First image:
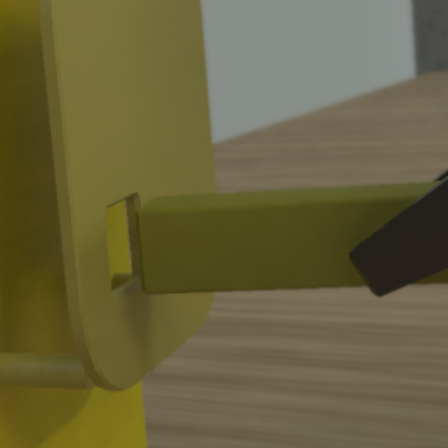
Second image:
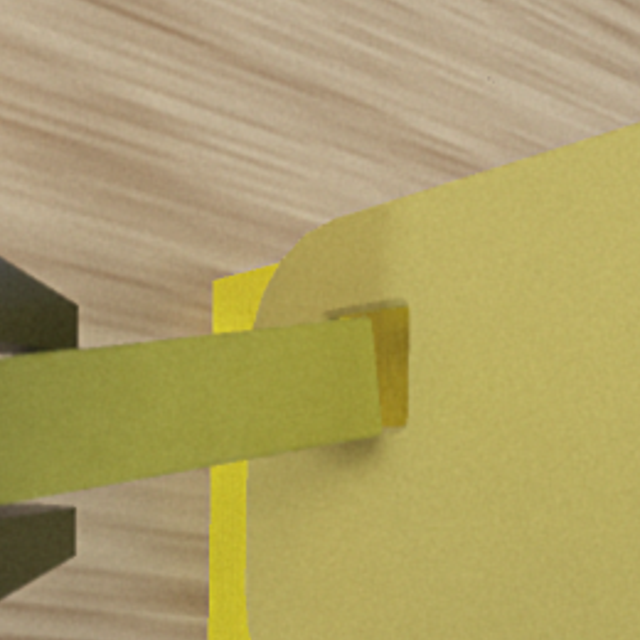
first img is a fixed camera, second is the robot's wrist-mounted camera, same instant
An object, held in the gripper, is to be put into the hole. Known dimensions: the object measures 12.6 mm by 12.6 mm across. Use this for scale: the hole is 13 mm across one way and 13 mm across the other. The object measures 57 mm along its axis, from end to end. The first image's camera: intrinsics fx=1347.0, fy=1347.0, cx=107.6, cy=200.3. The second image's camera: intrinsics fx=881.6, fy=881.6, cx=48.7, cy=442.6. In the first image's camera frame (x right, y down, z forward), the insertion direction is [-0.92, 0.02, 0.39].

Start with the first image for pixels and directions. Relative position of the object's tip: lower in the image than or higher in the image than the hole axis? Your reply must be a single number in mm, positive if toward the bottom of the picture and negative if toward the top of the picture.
-0.1
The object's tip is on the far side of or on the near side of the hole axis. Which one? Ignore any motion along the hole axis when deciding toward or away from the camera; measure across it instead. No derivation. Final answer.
Far side
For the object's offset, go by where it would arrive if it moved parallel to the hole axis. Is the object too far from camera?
Yes
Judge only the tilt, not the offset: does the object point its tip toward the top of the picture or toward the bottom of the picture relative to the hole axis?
Down
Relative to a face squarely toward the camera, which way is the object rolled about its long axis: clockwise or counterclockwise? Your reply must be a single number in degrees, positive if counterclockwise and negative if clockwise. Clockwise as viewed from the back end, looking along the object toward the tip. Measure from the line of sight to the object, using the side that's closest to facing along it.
11
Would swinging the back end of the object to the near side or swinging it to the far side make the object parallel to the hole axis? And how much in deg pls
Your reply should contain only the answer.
8 deg to the near side
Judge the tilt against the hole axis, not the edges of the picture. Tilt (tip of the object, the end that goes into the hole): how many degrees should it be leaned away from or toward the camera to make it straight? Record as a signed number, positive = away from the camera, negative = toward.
8°
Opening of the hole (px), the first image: [126, 245]
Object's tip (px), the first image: [146, 244]
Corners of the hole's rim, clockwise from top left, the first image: [106, 211], [138, 195], [145, 278], [114, 298]
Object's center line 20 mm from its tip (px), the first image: [281, 238]
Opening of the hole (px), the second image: [359, 368]
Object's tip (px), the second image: [339, 378]
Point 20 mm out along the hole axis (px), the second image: [207, 361]
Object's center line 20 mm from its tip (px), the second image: [184, 401]
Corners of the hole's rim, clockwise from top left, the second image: [321, 317], [405, 302], [403, 426], [320, 426]
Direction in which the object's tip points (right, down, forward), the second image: [0.91, -0.14, 0.38]
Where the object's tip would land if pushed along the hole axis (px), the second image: [359, 379]
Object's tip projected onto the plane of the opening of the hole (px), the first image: [129, 244]
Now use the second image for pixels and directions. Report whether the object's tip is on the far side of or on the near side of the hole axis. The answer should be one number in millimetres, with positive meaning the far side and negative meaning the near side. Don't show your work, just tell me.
0.0
